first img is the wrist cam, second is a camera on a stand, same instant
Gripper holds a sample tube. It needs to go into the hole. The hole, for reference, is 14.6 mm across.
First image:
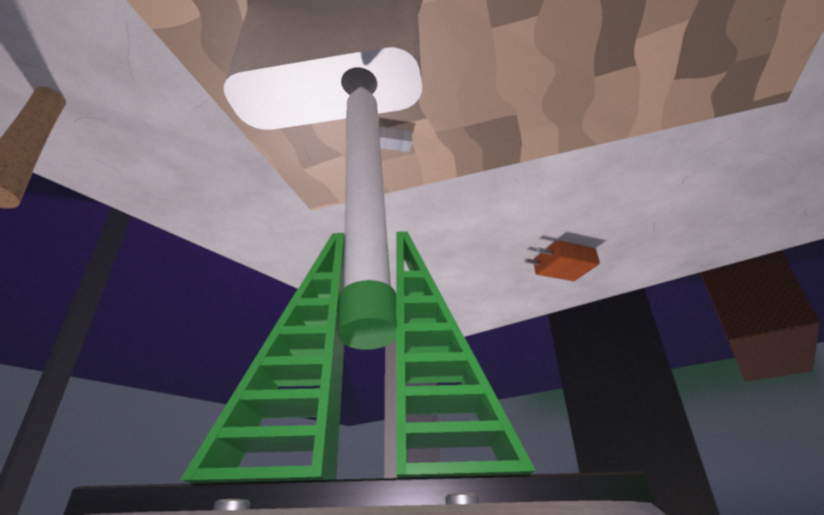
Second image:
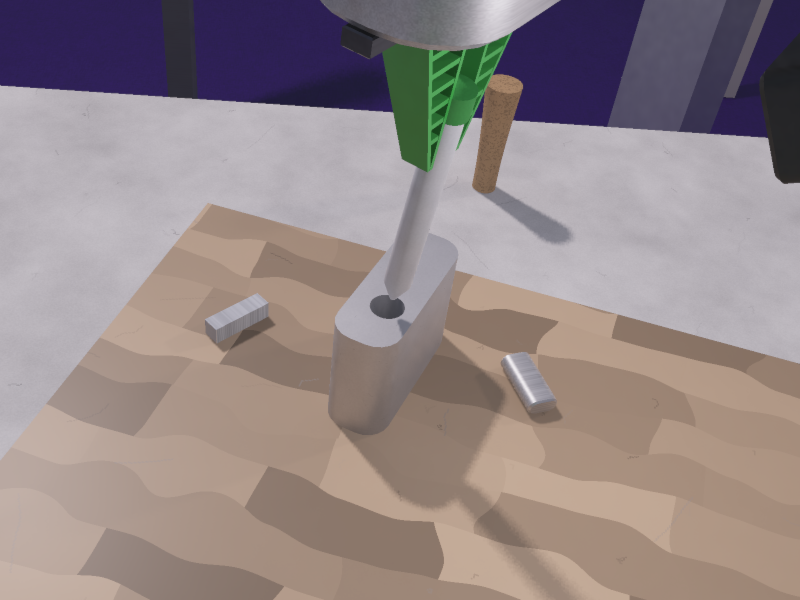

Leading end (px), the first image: (361, 90)
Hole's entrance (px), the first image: (359, 83)
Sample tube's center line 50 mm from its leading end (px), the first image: (364, 173)
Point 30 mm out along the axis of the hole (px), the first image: (356, 137)
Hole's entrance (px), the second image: (387, 306)
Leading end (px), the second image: (392, 297)
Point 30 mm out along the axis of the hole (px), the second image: (394, 250)
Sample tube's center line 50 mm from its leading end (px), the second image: (419, 211)
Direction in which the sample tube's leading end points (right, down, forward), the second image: [-0.20, 0.62, 0.76]
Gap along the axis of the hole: 8 mm
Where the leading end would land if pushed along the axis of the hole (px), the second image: (390, 311)
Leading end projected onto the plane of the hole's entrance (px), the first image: (362, 77)
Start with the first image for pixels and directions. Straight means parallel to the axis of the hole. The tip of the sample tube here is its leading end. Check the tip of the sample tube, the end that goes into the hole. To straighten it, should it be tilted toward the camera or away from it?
Toward the camera
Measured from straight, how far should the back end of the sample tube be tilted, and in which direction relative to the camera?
10°, away from the camera
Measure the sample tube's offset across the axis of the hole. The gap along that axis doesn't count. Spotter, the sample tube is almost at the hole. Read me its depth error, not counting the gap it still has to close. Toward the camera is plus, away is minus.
+3 mm
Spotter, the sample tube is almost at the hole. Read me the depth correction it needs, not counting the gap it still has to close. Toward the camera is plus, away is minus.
-3 mm
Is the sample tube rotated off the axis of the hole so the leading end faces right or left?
Left
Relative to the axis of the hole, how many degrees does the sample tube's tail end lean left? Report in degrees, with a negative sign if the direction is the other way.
-2
